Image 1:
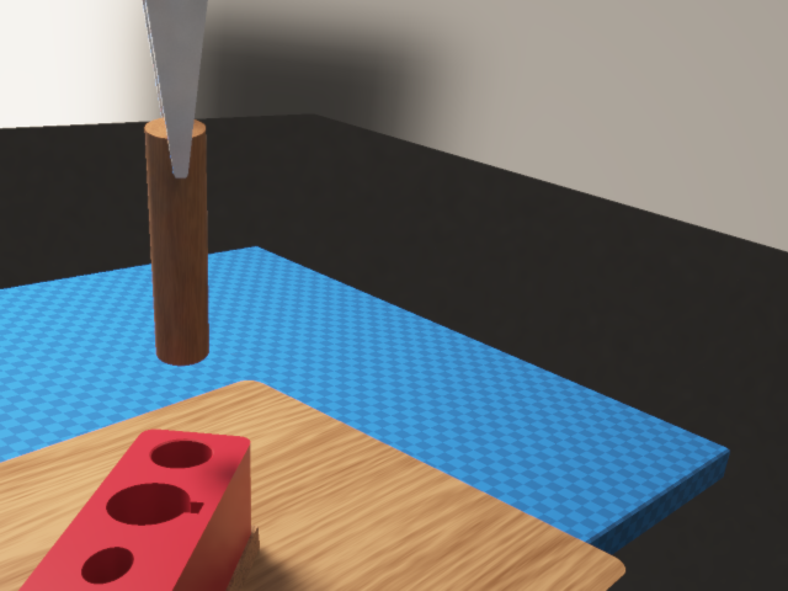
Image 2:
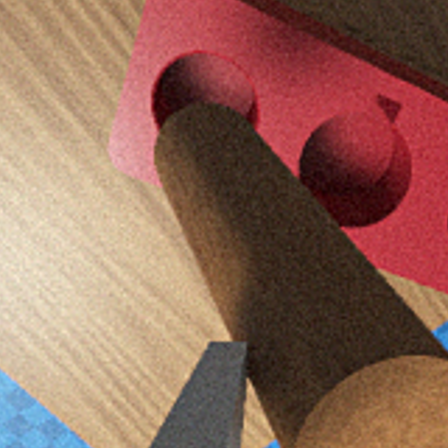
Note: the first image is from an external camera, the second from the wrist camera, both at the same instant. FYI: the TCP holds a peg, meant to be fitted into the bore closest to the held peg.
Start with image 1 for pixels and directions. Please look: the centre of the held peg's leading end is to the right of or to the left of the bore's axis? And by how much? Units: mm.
Right, 2 mm
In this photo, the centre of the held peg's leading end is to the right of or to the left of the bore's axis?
Right
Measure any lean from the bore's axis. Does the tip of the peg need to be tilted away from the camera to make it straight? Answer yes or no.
no
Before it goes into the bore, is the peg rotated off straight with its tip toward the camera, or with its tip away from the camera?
It's rotated with its tip away from the camera.
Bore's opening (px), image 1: (181, 453)
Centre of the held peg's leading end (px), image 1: (182, 351)
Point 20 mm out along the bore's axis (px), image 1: (180, 422)
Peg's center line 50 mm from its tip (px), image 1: (180, 273)
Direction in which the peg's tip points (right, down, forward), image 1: [-0.08, 0.86, 0.50]
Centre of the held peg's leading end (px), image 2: (209, 158)
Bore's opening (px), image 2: (206, 109)
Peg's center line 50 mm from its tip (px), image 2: (252, 226)
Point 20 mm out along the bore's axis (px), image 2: (205, 124)
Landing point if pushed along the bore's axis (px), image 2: (211, 102)
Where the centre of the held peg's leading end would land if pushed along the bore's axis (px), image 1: (185, 454)
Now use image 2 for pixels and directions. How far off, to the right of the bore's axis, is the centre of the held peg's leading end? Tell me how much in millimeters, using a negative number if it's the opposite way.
2
